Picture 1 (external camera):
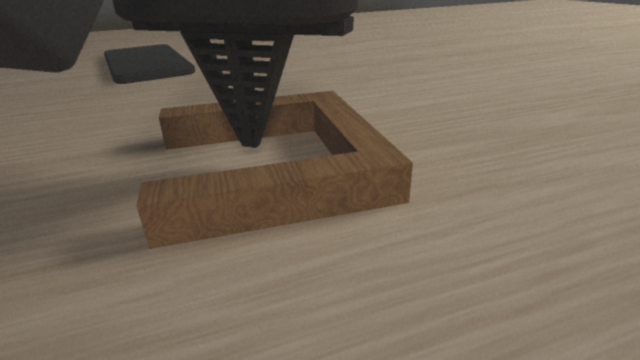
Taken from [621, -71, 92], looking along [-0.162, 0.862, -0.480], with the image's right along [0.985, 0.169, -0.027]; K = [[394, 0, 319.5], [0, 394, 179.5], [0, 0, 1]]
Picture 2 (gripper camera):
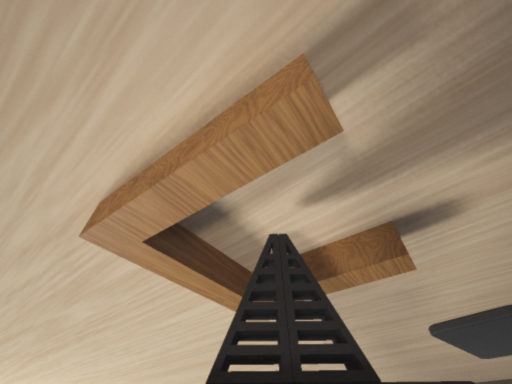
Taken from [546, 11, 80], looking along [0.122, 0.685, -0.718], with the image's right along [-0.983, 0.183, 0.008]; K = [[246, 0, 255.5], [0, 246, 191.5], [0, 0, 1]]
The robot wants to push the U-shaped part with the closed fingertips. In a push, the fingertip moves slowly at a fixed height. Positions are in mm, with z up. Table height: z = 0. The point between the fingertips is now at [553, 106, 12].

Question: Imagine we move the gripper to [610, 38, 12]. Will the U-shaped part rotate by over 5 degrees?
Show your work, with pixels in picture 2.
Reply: The push goes from [277, 236] to [65, 129].
In picture 2, it goes mostly left.
The center of mass is at [243, 245].
The push's line passes above the center of mass.
Pushing left, above the center of mass, turns it counterclockwise.
Answer: Yes.
